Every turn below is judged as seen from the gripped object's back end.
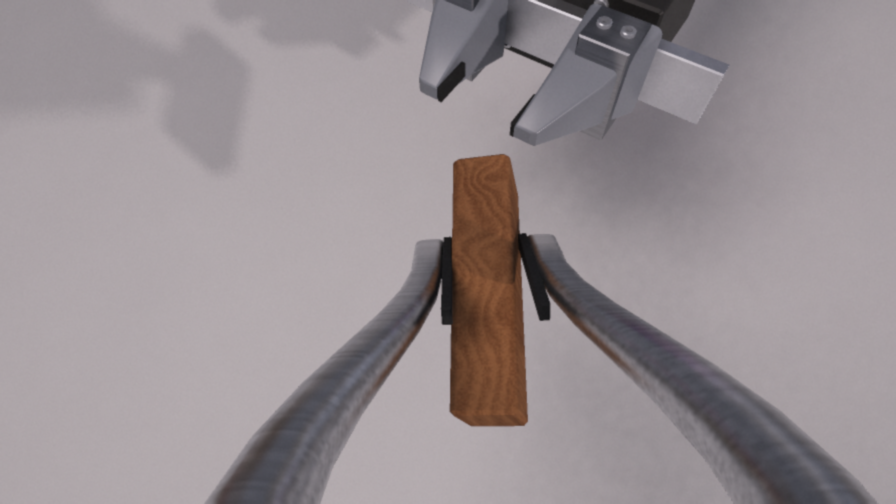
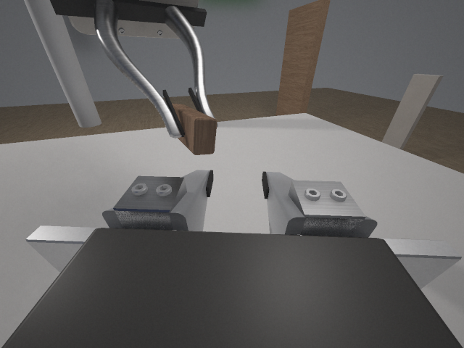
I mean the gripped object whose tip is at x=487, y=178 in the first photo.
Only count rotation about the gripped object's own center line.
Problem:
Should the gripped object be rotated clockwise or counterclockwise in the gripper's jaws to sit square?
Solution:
clockwise

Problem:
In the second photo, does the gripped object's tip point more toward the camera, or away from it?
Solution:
toward

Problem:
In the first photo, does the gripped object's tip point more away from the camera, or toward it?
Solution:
away
